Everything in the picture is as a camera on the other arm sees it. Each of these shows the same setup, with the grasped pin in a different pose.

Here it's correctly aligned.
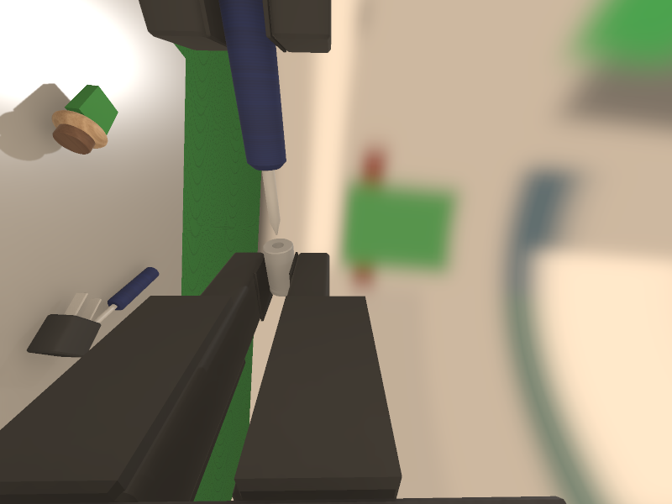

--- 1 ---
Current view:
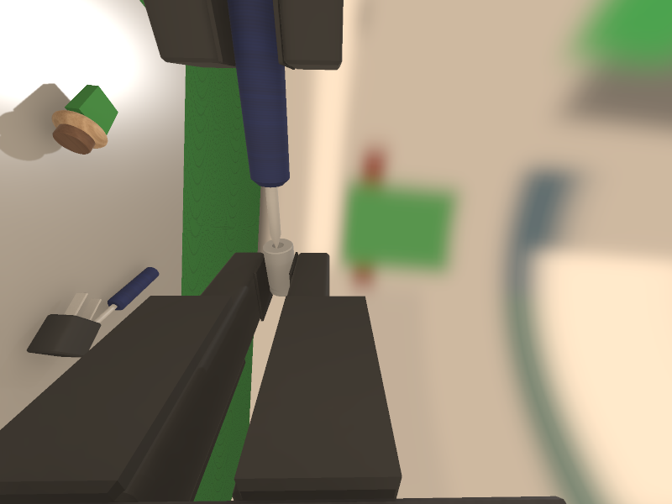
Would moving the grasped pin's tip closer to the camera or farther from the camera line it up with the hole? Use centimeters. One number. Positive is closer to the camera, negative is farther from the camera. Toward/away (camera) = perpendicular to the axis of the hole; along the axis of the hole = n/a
-0.24

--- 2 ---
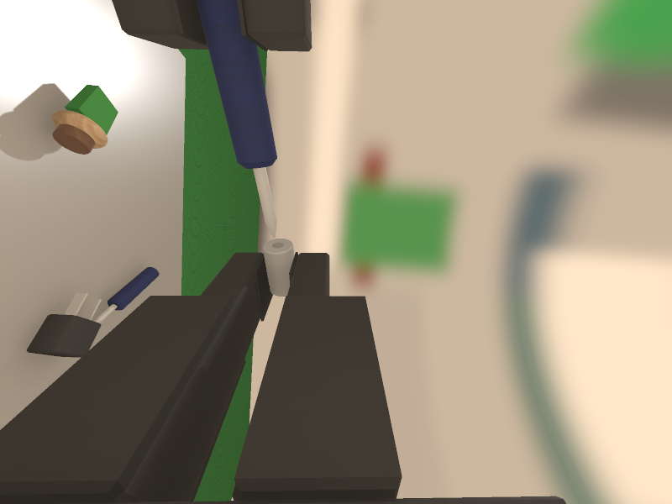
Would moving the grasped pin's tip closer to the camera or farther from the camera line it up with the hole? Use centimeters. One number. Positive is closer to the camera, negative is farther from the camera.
-0.39

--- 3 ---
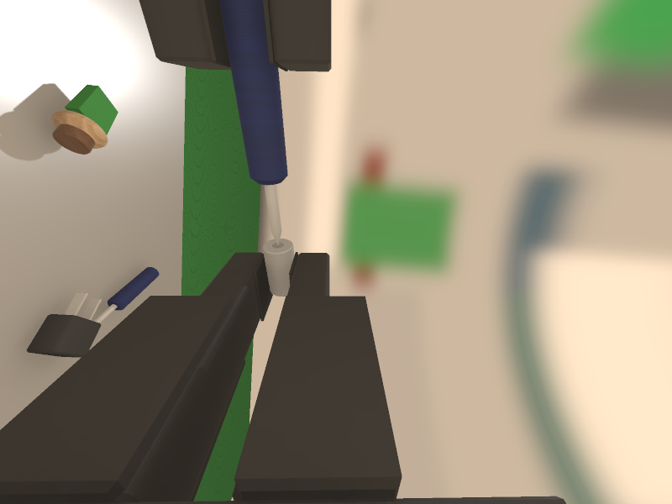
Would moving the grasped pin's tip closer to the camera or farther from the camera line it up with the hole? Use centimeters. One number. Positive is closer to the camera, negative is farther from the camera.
0.00

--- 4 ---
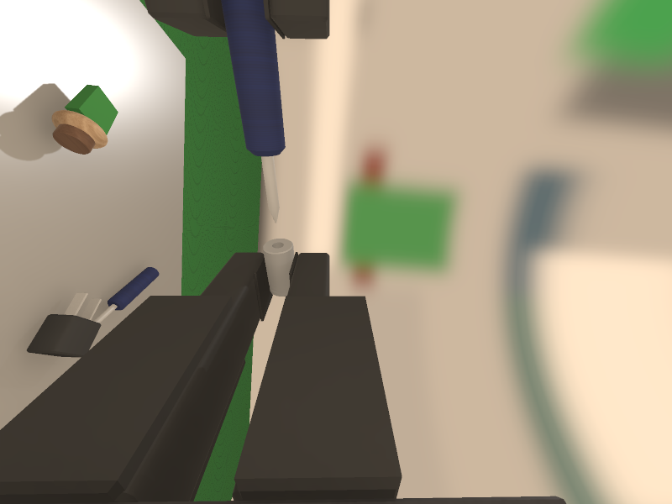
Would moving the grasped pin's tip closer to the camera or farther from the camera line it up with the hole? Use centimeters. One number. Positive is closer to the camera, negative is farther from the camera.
0.33

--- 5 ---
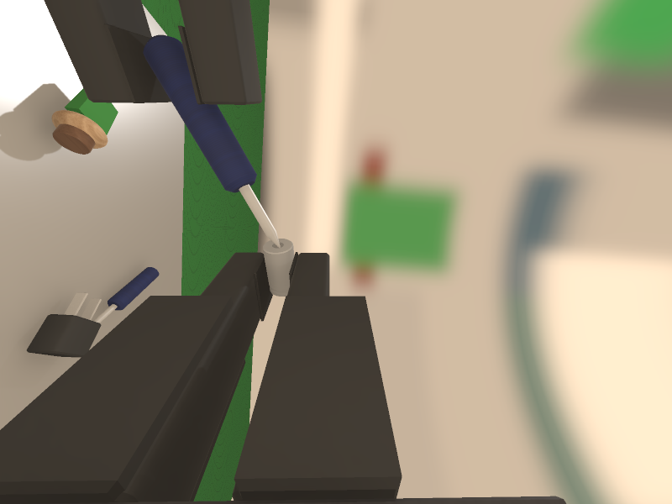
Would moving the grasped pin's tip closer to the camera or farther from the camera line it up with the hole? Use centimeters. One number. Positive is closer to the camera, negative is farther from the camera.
-0.38

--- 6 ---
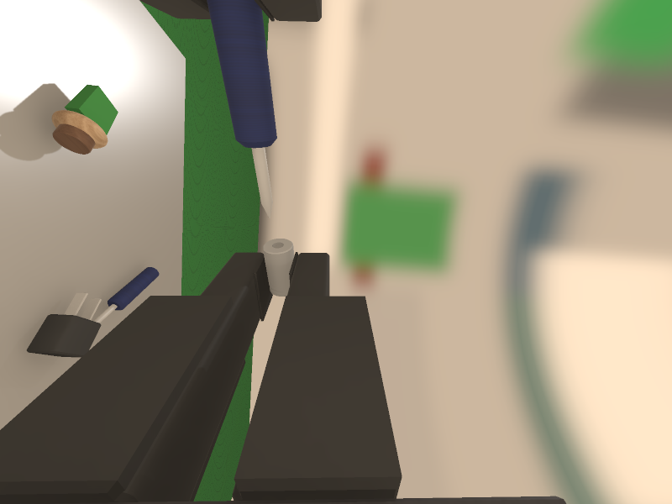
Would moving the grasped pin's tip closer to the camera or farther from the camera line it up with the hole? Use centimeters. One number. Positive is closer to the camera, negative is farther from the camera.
0.13

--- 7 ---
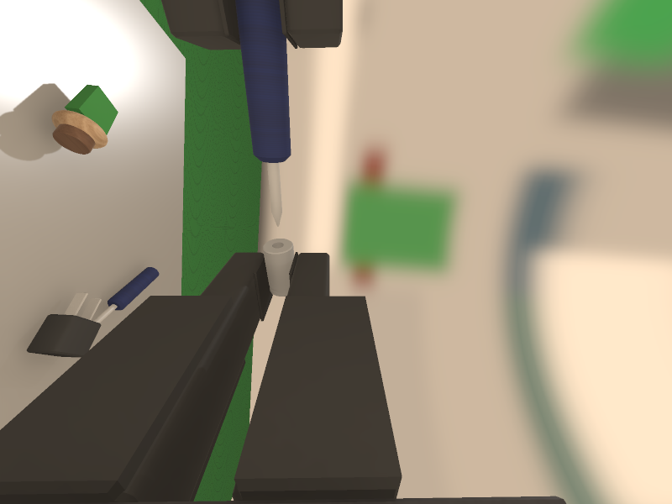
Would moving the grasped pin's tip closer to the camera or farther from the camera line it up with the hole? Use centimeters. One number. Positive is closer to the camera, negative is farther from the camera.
0.46
